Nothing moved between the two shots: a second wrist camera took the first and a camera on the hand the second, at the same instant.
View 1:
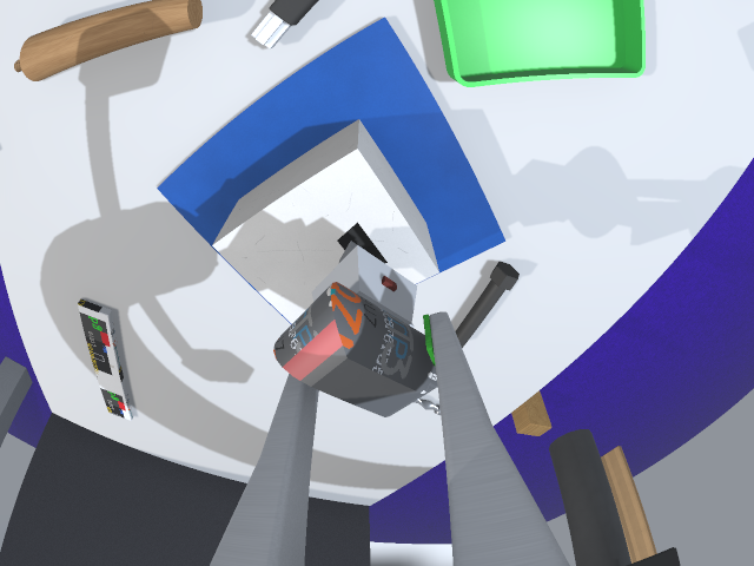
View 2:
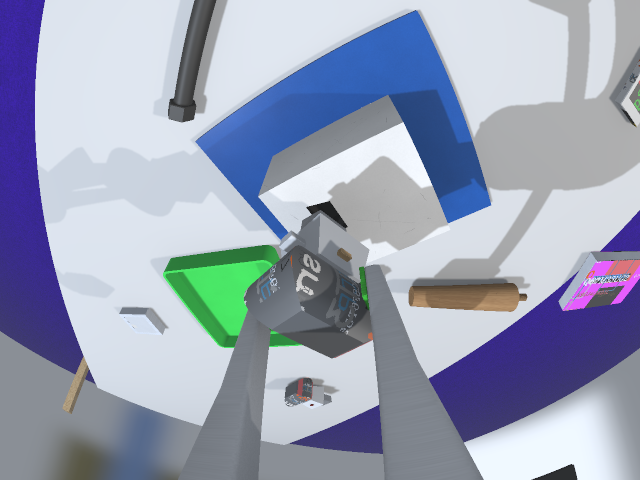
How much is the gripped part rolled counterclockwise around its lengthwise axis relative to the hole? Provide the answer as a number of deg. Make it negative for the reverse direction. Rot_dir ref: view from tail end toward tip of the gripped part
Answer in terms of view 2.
17

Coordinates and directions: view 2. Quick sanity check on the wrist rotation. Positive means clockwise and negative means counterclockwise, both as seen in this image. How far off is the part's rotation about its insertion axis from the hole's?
-17°

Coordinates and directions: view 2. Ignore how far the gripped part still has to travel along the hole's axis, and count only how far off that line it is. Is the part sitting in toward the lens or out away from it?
in

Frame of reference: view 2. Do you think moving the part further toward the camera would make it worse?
Yes

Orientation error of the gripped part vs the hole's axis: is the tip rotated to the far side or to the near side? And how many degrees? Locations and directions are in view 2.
0 deg
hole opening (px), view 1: (361,249)
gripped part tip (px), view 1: (363,261)
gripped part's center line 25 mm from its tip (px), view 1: (364,300)
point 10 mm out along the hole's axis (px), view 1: (361,262)
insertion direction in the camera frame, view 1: [-0.03, -0.63, 0.77]
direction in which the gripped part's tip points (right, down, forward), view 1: [-0.05, -0.64, 0.77]
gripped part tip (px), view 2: (326,225)
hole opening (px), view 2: (328,219)
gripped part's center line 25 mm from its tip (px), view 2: (324,259)
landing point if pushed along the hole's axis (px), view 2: (326,216)
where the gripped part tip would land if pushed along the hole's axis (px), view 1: (363,252)
